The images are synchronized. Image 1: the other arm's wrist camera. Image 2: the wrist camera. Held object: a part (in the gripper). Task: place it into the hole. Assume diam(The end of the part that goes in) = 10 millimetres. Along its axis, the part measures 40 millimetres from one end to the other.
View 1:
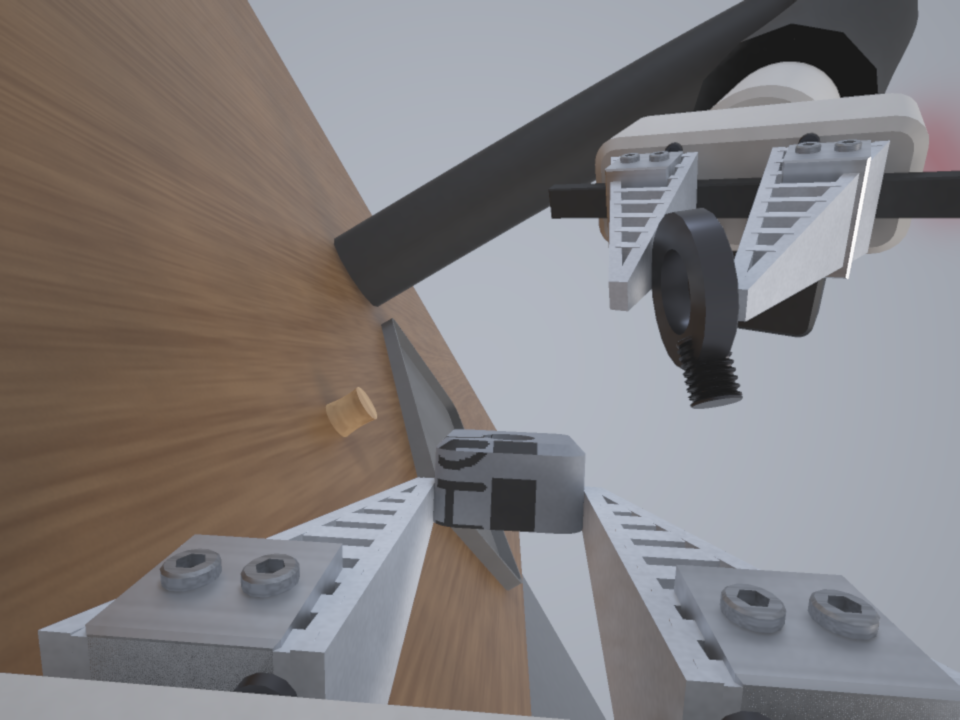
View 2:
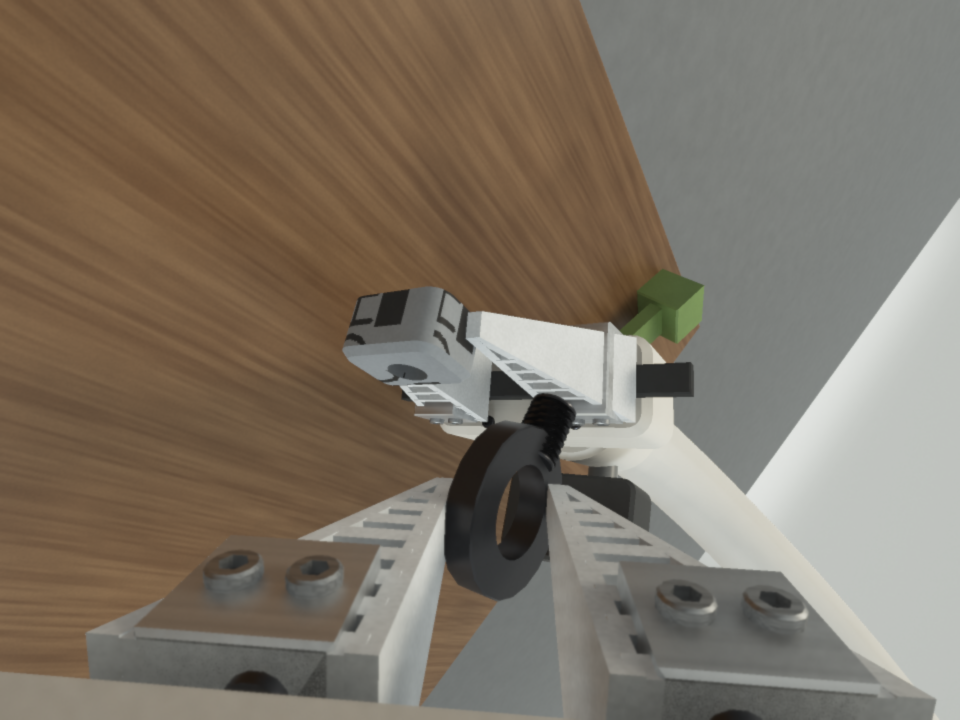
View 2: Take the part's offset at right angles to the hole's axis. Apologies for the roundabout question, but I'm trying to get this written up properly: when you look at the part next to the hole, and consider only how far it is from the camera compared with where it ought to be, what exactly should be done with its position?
Move it farther from the camera
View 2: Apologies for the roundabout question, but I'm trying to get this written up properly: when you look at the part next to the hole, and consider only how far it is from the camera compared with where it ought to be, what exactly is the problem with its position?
It's too close to the camera
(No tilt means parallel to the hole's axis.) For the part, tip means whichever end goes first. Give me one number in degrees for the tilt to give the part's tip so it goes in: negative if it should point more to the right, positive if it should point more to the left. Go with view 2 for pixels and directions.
+16°
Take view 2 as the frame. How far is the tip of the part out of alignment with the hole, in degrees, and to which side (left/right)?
16 degrees, right
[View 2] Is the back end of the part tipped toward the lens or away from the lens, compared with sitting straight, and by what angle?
Toward the lens, 7°
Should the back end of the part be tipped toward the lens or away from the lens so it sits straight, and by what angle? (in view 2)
Away from the lens, 7°
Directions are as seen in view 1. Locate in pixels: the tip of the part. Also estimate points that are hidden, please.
(716, 403)
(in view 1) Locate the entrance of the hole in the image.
(509, 437)
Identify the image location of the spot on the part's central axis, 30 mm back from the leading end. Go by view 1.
(682, 263)
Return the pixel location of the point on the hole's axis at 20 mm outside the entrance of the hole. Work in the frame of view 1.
(513, 337)
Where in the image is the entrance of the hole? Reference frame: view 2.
(407, 372)
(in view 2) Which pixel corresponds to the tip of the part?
(554, 406)
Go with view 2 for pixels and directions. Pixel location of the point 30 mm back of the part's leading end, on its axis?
(495, 537)
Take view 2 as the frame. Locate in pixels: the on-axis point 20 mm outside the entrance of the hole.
(388, 450)
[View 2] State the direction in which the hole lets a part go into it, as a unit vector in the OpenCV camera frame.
[0.17, -0.91, 0.38]
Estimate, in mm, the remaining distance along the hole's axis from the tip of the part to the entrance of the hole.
9 mm
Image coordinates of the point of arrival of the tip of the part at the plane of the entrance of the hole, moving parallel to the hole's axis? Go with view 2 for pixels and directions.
(559, 368)
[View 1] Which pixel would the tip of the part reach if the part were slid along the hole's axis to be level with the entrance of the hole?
(715, 448)
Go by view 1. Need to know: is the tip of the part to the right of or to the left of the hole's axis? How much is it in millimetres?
right, 39 mm
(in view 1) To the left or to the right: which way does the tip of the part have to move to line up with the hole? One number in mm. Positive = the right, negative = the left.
-39
